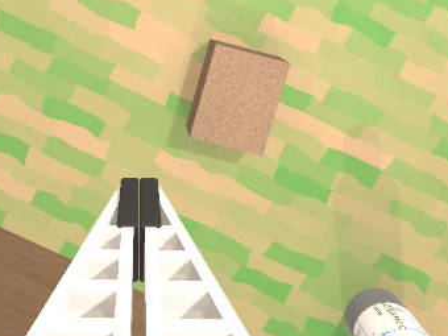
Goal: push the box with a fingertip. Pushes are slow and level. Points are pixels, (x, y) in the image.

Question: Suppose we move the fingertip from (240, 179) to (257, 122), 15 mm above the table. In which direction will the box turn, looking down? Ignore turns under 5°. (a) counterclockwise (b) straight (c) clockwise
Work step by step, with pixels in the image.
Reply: In the image, it goes mostly up.
The center of mass is at (235, 96).
The push's line passes right of the center of mass.
Pushing up, right of the center of mass, turns it counterclockwise.
Answer: a
